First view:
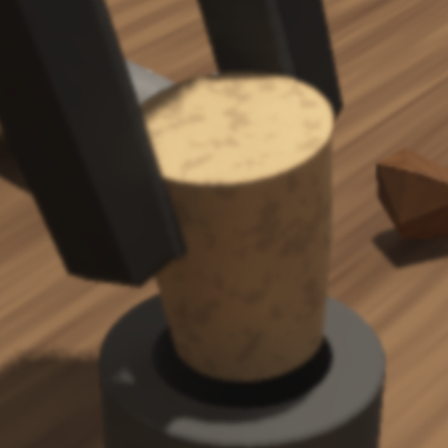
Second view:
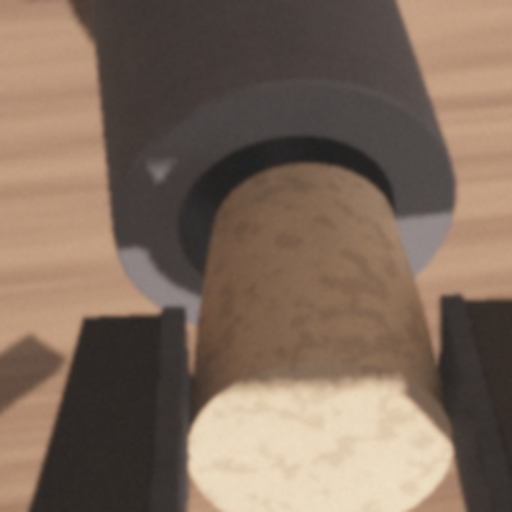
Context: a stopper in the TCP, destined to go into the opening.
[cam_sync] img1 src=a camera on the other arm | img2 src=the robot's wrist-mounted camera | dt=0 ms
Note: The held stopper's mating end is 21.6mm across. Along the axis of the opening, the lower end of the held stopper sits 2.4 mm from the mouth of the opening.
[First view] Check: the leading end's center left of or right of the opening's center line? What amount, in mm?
0.7 mm right
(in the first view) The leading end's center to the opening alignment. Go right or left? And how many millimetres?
0.7 mm left
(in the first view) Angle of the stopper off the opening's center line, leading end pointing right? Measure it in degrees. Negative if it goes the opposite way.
5
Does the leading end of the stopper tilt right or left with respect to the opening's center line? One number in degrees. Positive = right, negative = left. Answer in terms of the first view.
5
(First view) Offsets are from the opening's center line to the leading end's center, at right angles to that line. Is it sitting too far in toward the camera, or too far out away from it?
Too far out away from it
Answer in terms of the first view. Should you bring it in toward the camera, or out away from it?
In toward the camera
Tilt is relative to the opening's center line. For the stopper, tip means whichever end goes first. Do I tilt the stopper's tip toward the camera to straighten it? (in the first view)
Yes.
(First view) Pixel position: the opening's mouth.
(242, 353)
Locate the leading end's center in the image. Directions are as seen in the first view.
(249, 332)
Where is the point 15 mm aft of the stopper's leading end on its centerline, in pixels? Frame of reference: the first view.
(238, 228)
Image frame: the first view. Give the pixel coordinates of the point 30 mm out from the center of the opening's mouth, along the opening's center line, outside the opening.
(244, 127)
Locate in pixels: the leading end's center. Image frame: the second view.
(303, 234)
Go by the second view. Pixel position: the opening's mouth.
(287, 220)
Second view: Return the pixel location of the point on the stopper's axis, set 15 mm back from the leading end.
(312, 342)
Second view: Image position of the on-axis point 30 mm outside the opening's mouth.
(337, 453)
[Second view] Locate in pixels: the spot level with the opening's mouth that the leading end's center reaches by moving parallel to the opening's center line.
(300, 218)
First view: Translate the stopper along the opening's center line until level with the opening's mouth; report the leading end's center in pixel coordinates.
(248, 348)
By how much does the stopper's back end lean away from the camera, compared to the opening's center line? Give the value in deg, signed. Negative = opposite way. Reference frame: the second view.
-3
